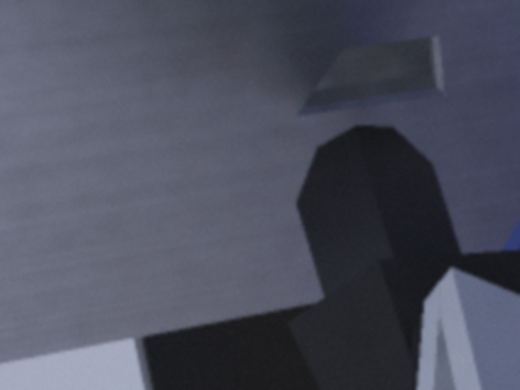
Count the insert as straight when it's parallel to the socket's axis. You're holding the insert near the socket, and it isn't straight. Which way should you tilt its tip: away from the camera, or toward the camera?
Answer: away
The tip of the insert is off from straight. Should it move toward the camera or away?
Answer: away
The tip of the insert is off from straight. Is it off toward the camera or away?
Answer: toward
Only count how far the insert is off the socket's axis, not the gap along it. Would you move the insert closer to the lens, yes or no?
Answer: Yes
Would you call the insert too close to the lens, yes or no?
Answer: No
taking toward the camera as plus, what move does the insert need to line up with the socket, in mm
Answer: +2.9 mm
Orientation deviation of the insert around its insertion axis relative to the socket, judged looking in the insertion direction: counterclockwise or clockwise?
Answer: clockwise
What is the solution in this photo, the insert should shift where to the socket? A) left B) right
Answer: B
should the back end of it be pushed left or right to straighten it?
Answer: right
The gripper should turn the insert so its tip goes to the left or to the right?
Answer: So the tip goes to the left.
